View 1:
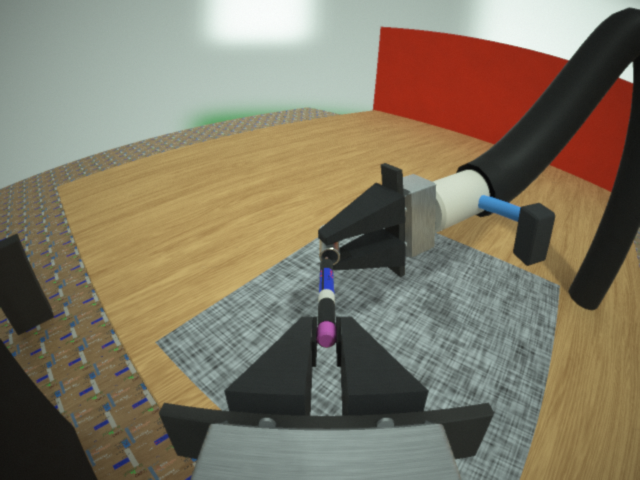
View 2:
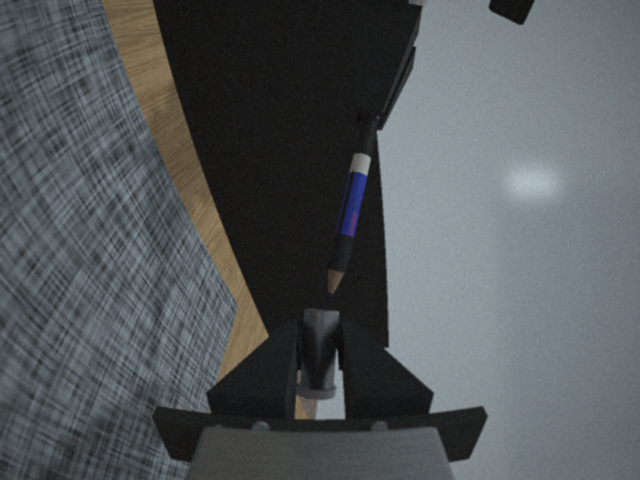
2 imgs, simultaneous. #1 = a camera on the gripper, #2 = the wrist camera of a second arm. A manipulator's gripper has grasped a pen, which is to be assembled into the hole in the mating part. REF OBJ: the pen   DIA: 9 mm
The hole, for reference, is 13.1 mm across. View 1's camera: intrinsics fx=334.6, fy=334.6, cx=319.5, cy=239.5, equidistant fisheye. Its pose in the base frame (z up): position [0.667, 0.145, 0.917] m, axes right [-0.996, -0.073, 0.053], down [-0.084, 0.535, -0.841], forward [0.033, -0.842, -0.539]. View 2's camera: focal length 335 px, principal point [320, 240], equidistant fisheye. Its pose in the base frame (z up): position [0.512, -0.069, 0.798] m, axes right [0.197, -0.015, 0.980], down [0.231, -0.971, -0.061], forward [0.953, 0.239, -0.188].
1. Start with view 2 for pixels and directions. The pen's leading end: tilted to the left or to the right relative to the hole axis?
Left

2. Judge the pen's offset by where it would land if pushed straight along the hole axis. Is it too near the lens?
No

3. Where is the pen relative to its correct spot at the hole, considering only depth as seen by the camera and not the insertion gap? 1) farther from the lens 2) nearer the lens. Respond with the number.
1

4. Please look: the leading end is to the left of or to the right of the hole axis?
Right

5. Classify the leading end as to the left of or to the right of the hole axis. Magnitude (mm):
Right, 3.0 mm
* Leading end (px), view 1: [326, 257]
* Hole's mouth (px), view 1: [329, 257]
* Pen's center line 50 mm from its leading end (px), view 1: [326, 285]
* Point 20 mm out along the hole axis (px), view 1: [330, 271]
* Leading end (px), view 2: [328, 300]
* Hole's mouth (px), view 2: [321, 310]
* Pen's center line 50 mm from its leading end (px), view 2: [352, 201]
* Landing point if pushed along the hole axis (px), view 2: [328, 310]
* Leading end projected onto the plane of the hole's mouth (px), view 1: [326, 254]
